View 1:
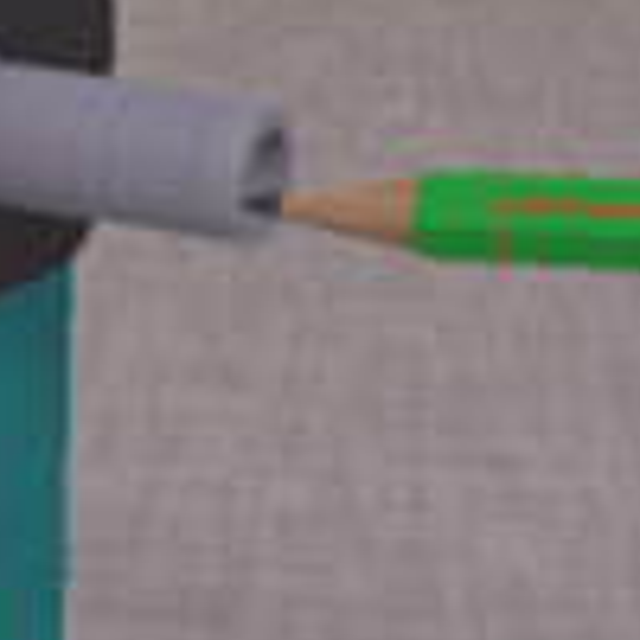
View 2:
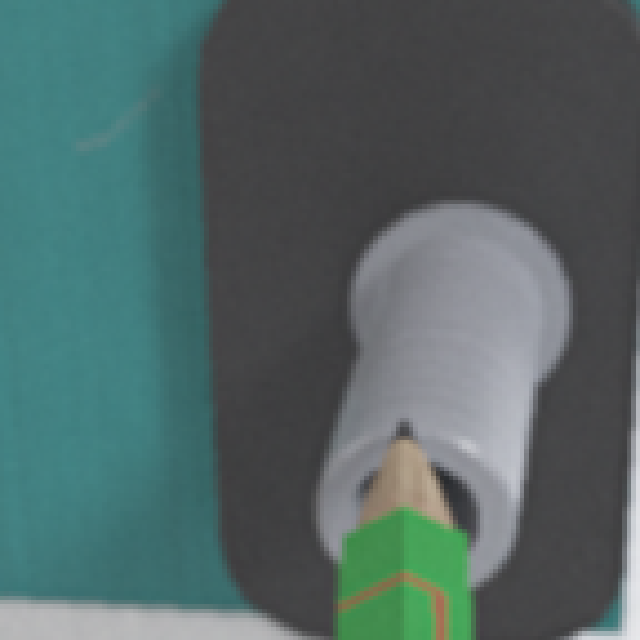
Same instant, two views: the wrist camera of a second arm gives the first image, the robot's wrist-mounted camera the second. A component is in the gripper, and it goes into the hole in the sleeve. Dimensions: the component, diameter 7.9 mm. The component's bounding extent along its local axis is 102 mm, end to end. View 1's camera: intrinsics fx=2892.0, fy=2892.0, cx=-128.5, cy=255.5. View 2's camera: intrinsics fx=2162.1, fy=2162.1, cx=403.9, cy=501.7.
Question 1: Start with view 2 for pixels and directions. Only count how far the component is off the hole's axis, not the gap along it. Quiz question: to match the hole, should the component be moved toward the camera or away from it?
Away from it

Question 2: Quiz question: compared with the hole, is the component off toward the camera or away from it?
Toward it
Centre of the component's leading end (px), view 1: (240, 203)
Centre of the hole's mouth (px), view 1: (267, 176)
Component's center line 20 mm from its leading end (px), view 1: (458, 215)
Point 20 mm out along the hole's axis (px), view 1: (480, 212)
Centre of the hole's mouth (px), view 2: (415, 518)
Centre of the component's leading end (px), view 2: (404, 425)
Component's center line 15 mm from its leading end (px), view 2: (404, 546)
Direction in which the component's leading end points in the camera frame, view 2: [0.00, -0.49, 0.87]
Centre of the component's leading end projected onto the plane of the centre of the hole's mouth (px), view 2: (406, 417)
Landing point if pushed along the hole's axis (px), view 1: (229, 201)

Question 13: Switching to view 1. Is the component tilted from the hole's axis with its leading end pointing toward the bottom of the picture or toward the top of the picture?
Down
